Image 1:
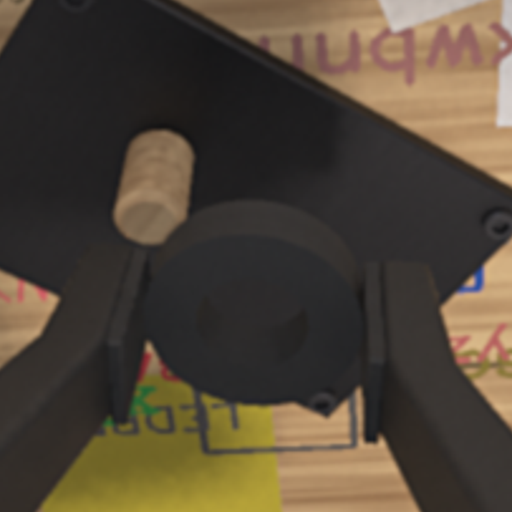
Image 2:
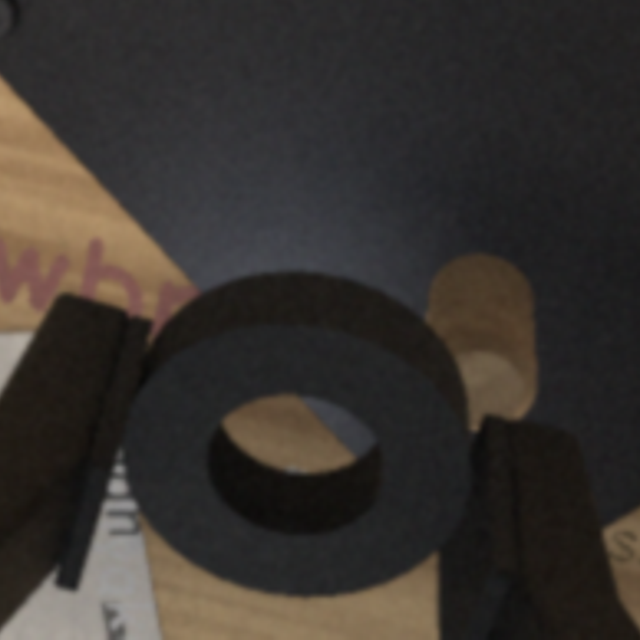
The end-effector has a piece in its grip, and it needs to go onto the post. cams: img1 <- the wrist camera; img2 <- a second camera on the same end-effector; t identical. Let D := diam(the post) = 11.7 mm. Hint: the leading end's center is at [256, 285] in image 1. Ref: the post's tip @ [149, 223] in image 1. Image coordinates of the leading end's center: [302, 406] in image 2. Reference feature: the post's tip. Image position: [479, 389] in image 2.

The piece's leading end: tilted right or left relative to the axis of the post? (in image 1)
Right
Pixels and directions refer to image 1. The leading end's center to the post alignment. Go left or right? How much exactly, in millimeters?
17.6 mm left
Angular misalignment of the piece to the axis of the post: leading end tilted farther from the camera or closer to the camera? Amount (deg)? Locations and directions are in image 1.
4° farther
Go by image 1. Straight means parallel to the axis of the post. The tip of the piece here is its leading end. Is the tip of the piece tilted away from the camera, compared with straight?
Yes
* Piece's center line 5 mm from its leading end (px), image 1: [253, 310]
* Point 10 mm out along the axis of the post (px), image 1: [141, 270]
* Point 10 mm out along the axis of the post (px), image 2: [478, 454]
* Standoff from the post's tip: 12.2 mm
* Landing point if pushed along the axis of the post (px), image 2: [317, 331]
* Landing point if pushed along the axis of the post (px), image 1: [257, 226]
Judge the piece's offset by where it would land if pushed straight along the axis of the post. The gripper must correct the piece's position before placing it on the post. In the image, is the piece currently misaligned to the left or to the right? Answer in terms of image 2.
To the left
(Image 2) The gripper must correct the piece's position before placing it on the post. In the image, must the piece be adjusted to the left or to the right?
To the right
